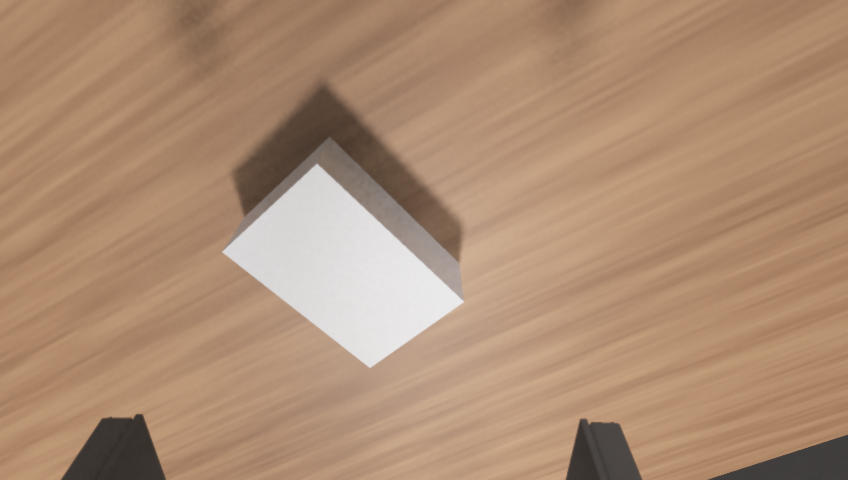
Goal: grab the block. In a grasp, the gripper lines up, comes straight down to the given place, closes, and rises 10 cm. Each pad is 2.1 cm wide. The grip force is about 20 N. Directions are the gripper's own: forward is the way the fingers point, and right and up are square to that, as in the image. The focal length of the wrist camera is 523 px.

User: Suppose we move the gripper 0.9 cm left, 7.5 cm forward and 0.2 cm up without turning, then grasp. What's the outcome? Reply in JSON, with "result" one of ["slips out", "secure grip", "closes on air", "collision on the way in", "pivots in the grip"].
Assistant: {"result": "secure grip"}

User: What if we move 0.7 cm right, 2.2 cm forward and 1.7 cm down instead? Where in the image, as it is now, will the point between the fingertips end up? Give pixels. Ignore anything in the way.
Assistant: [403, 421]

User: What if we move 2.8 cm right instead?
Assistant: [507, 454]

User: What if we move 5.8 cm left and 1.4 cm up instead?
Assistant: [46, 400]

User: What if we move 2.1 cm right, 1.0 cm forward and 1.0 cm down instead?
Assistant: [462, 445]

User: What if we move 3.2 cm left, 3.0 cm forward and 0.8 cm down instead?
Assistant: [251, 372]

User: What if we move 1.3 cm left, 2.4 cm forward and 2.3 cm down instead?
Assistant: [327, 433]
